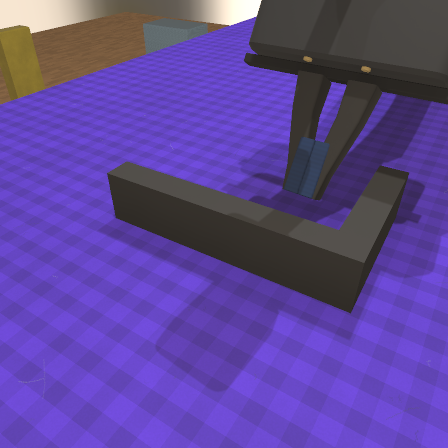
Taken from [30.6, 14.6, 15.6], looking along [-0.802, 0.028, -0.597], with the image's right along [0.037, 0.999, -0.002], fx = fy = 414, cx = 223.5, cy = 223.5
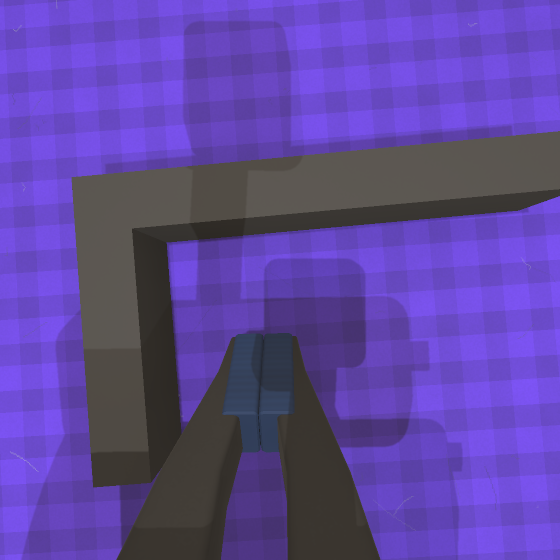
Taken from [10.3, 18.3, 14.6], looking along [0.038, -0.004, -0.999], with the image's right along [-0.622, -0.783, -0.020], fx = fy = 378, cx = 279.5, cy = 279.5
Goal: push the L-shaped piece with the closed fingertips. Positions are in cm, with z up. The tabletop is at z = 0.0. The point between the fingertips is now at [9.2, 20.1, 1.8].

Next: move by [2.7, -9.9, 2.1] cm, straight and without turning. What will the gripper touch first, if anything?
The L-shaped piece

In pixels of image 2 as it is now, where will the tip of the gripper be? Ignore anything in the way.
[475, 71]

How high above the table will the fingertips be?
4.0 cm
